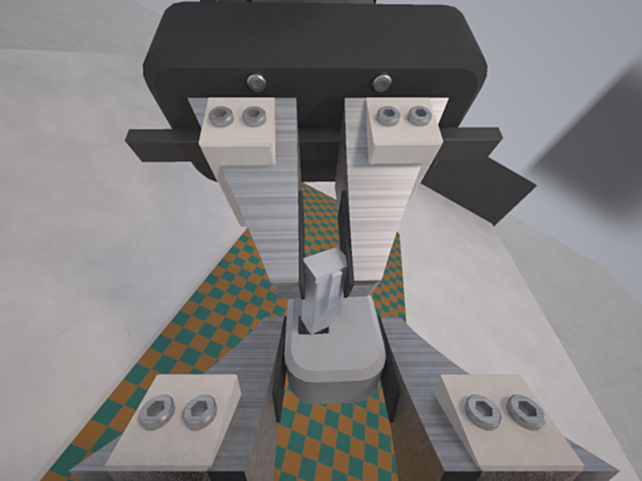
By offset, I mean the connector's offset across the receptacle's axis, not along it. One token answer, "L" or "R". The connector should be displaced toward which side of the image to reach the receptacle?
L

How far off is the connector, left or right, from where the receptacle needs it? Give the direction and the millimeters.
1.5 mm right

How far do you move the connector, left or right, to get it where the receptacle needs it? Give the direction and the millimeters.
1.5 mm left

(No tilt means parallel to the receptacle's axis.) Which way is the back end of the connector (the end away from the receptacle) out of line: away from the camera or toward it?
Toward it

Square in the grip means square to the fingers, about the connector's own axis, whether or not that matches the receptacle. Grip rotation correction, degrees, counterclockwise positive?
-28.2°

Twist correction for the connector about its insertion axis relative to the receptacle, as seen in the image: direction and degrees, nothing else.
clockwise 28.4°

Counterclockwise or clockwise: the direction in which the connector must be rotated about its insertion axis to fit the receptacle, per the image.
clockwise

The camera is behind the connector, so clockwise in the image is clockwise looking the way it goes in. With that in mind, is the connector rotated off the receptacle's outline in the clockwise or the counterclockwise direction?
It's rotated off in the counterclockwise direction.

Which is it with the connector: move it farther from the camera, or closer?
Move it closer to the camera, 0.9 mm.

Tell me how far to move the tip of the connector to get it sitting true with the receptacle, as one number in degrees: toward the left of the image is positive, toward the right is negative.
-4.9°

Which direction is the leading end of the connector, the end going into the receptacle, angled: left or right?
left

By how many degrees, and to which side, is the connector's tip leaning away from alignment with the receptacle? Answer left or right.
4.9 degrees, left
